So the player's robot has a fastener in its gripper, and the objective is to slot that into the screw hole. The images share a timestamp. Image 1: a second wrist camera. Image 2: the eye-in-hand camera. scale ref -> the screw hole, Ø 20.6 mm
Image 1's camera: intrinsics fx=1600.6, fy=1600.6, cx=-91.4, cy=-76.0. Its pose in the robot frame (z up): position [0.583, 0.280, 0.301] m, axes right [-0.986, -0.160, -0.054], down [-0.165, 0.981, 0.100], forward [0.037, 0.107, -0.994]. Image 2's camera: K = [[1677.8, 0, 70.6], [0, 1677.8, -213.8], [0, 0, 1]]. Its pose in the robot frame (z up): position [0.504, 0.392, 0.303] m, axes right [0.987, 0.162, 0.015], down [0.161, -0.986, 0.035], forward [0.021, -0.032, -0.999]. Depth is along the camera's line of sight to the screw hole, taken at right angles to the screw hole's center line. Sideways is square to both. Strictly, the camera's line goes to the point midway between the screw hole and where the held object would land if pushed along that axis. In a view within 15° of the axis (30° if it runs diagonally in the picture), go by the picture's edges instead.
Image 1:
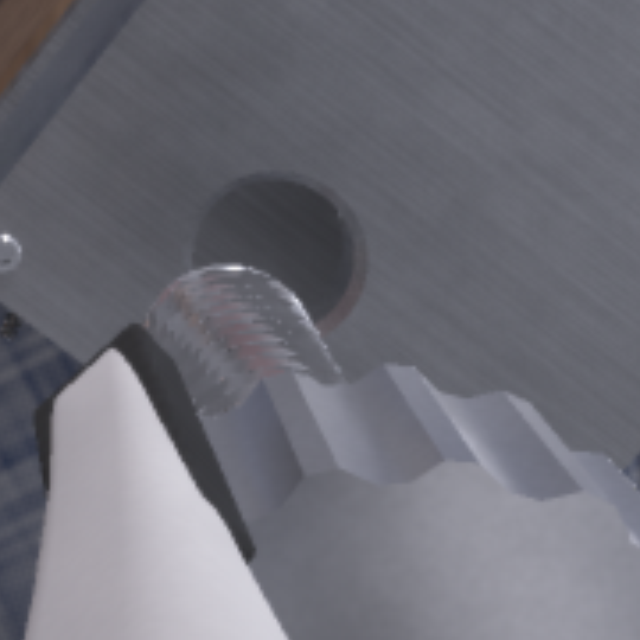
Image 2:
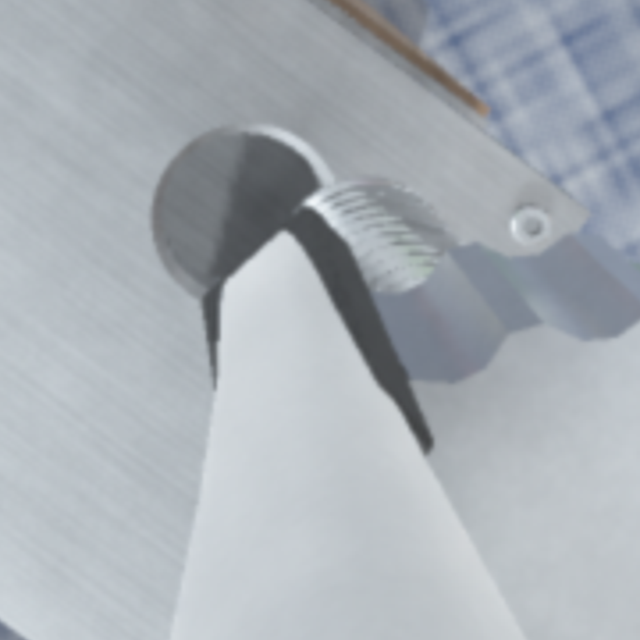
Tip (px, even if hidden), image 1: (225,345)
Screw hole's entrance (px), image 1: (275,261)
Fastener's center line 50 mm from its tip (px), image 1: (312,566)
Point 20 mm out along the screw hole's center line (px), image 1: (305,314)
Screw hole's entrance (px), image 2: (246,218)
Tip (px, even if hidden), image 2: (363,264)
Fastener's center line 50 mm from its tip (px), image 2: (484,468)
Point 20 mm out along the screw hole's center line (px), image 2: (268,271)
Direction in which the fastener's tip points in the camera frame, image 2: [-0.02, -0.03, 1.00]
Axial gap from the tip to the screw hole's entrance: 24.5 mm
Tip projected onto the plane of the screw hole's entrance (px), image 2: (325,200)
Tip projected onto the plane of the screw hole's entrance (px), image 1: (198,276)
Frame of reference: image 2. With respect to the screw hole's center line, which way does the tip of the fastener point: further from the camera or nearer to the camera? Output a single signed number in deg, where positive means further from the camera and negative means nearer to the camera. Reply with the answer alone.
0
